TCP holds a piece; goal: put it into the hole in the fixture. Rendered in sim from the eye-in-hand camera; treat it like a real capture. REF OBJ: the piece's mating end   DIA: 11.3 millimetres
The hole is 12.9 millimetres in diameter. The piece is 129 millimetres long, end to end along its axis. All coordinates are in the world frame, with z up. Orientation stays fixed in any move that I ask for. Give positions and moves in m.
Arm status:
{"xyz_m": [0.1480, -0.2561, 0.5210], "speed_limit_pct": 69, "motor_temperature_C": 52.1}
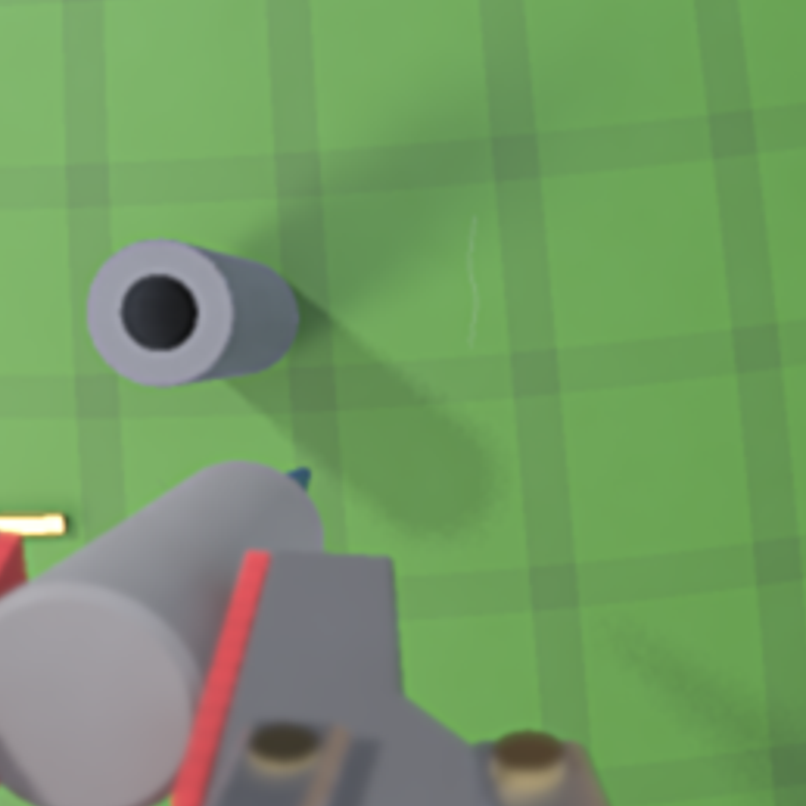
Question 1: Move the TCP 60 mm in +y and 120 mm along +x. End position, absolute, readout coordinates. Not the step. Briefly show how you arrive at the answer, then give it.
Now at [0.1480, -0.2561, 0.5210]
Move by [0.1200, 0.0600, 0.0000]
x: 0.1480 + 0.1200 = 0.2680
y: -0.2561 + 0.0600 = -0.1961
z: 0.5210 + 0.0000 = 0.5210
Answer: [0.2680, -0.1961, 0.5210]
